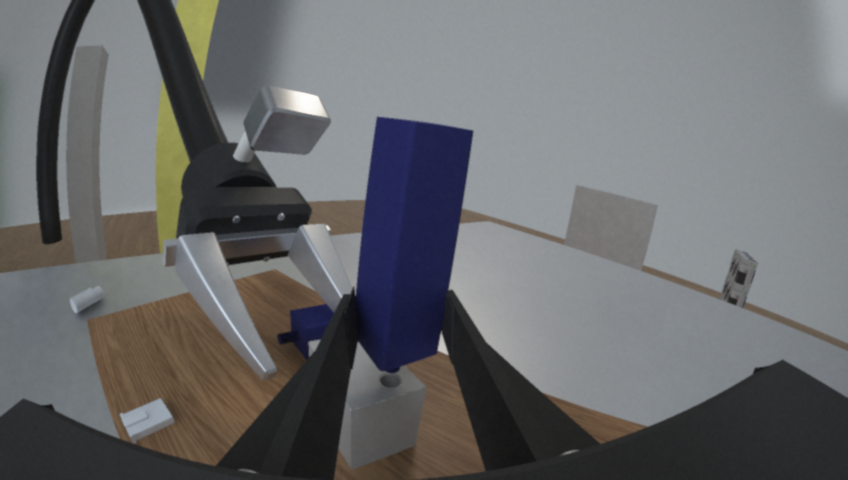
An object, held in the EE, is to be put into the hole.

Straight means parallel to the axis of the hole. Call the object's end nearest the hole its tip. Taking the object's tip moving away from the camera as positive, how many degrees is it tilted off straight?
6°
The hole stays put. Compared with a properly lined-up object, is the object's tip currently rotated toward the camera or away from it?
The tip is rotated 6° away from the camera.
